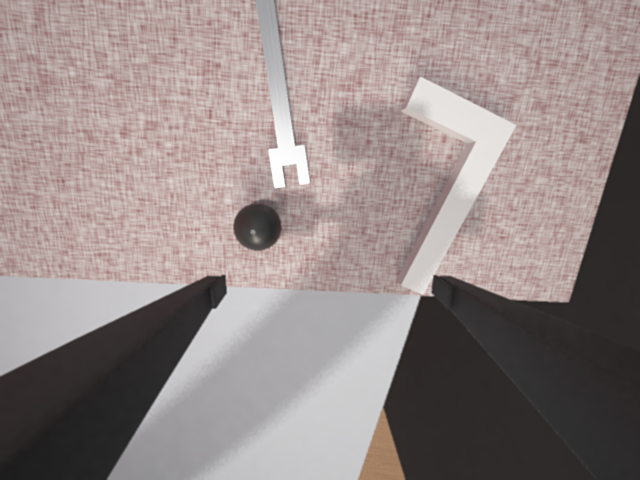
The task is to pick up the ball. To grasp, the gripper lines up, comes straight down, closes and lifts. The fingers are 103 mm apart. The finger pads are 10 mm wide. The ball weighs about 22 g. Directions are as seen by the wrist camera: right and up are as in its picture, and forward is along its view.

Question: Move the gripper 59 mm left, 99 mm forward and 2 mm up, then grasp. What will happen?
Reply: The fingers miss it, and close on air.

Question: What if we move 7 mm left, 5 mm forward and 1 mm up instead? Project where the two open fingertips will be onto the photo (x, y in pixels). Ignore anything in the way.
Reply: (215, 279) and (413, 279)

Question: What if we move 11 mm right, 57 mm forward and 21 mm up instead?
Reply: (269, 240) and (413, 241)

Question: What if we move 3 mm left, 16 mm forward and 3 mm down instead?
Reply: (231, 285) and (415, 285)

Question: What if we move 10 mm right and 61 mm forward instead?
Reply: (269, 270) and (410, 270)

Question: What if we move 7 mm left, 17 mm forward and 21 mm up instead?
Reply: (224, 241) and (406, 242)

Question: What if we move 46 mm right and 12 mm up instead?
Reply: (319, 258) and (522, 259)

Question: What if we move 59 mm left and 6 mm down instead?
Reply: (107, 296) and (315, 296)

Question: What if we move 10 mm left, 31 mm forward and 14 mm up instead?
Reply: (227, 253) and (394, 253)
